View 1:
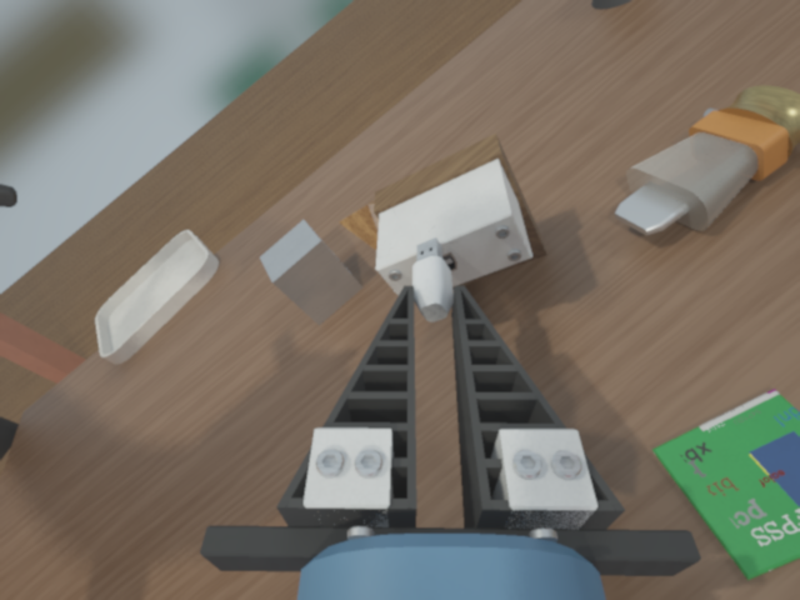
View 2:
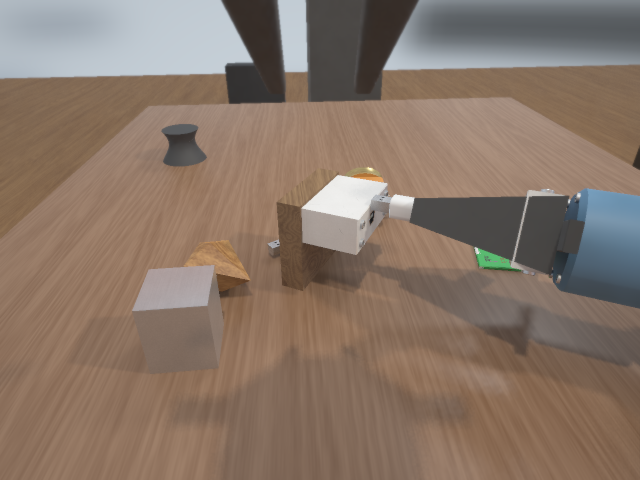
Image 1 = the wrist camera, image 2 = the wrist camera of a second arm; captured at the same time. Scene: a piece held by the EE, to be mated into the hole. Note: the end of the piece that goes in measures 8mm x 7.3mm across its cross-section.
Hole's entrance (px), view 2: (371, 217)
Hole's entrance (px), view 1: (444, 264)
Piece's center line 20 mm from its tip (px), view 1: (432, 286)
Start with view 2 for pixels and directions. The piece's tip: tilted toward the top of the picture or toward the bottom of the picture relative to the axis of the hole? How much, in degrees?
0°
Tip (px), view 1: (430, 247)
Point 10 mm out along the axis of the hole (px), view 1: (445, 283)
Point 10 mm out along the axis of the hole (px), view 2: (387, 220)
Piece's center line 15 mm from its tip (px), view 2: (396, 206)
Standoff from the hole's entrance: 0.2 mm
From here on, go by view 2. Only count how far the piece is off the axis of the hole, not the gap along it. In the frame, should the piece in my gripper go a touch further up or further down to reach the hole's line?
down
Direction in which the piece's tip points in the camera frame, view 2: [-0.91, -0.20, 0.37]
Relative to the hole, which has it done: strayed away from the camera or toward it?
toward
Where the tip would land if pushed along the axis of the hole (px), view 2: (372, 202)
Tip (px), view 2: (372, 202)
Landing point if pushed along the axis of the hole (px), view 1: (430, 247)
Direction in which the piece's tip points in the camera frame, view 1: [0.01, -0.74, 0.68]
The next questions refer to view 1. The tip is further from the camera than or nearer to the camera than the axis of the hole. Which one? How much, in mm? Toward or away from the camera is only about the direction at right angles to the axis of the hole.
9.3 mm nearer
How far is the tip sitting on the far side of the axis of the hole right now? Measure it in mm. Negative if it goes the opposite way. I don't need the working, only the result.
-9.3
